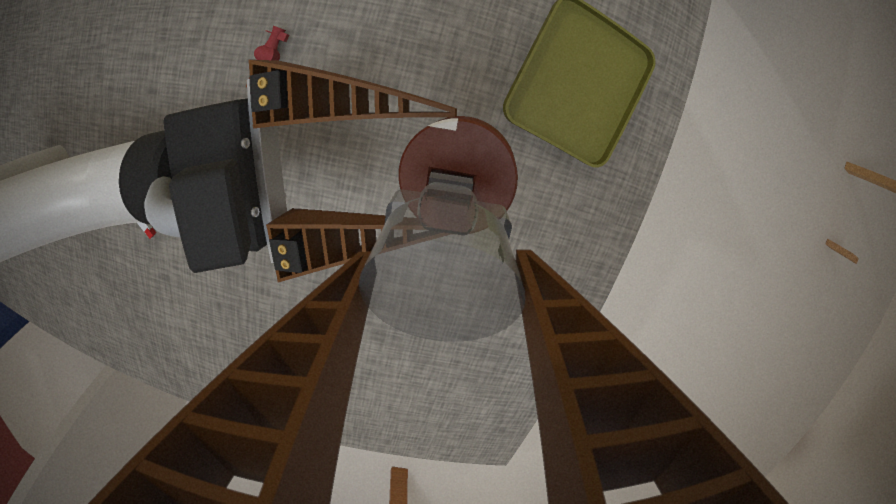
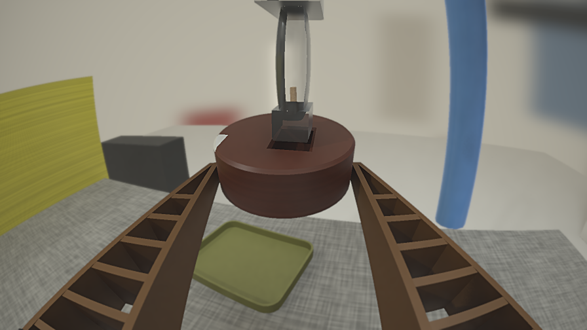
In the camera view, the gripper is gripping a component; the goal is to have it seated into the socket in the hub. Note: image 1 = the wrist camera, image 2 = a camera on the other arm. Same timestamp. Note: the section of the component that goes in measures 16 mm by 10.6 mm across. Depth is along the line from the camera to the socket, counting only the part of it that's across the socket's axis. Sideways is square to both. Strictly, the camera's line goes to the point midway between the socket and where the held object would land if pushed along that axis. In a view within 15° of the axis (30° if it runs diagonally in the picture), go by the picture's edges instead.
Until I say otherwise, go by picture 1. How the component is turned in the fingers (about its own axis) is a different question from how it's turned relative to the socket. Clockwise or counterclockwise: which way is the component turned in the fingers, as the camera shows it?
clockwise
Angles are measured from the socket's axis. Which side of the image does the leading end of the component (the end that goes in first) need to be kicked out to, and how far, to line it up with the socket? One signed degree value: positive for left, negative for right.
-6°
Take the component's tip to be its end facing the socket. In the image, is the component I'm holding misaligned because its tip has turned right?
No
